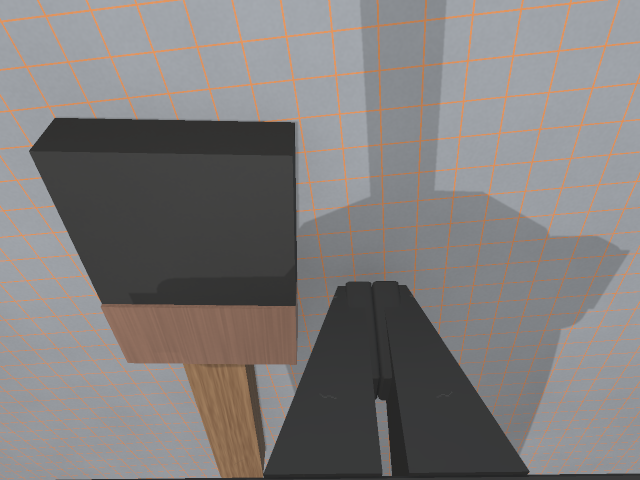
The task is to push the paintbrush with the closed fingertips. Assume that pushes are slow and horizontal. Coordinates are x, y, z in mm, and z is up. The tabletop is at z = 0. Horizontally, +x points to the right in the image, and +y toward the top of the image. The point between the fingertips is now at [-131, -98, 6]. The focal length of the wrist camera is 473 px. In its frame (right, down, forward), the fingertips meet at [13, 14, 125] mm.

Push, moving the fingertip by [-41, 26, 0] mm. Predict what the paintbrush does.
It slides, and turns counterclockwise by about 20° (seen from above).

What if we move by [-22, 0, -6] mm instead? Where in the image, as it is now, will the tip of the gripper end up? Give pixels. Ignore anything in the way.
[286, 278]
